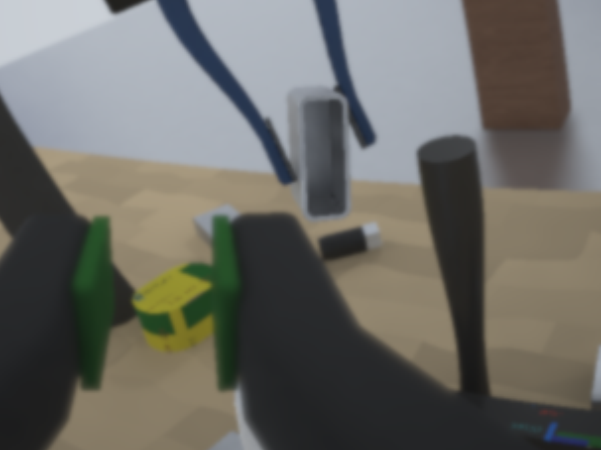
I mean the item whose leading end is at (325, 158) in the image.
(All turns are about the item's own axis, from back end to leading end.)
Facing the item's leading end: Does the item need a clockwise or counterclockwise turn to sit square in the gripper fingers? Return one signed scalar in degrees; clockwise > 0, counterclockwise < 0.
-21
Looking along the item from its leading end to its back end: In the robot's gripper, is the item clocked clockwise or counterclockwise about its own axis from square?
clockwise
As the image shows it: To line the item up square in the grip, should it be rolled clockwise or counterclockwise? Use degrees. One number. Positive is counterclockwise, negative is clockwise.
21
